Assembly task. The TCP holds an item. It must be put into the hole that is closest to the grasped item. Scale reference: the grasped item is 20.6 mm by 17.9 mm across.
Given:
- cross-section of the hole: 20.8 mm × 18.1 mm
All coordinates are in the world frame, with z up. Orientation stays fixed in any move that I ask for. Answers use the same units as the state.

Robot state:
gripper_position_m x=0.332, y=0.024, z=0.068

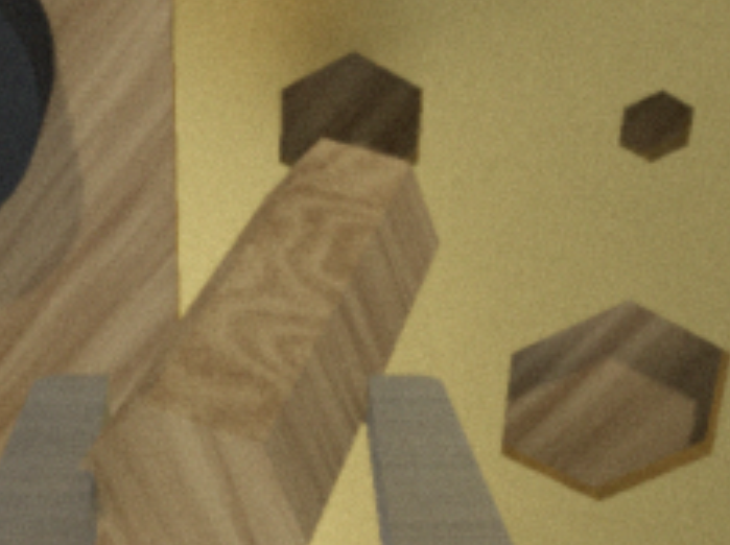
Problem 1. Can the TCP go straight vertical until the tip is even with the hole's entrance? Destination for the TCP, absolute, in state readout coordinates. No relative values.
x=0.332, y=0.024, z=0.046
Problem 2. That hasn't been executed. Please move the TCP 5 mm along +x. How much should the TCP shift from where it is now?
x=0.005, y=0.000, z=0.000
